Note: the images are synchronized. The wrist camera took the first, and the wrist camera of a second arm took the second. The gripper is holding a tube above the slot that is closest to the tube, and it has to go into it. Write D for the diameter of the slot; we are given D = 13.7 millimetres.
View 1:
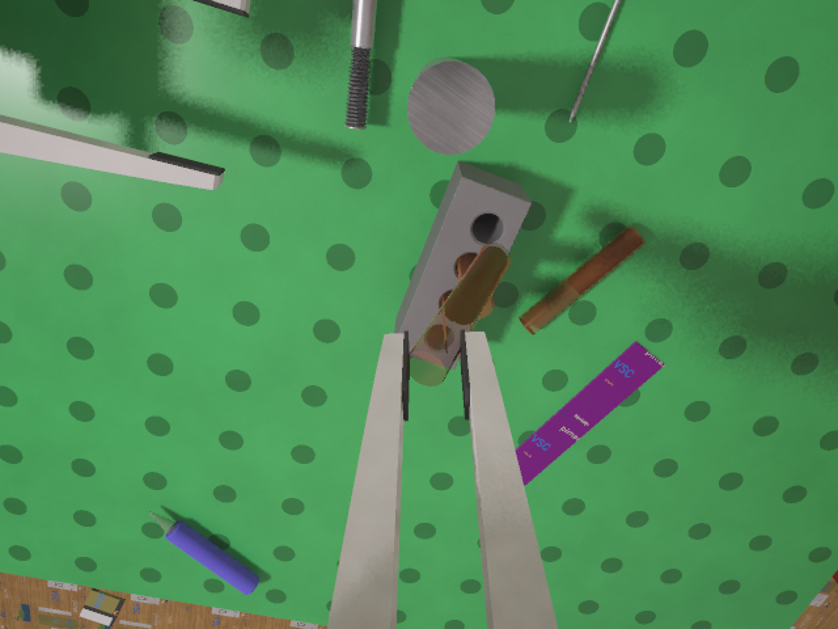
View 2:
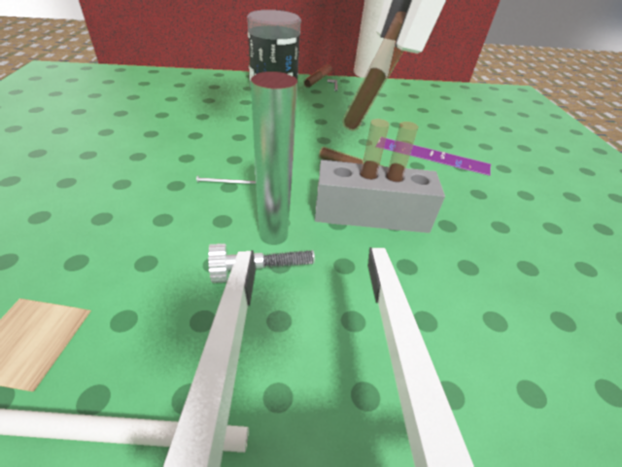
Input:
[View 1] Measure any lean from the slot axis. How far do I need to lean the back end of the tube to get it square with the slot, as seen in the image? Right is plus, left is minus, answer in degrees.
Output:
23°
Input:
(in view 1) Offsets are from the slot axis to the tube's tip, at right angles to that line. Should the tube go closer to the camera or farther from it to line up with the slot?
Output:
Farther
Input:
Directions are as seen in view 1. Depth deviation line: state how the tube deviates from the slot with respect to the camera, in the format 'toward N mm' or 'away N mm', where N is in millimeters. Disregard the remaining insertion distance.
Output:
toward 0.9 mm
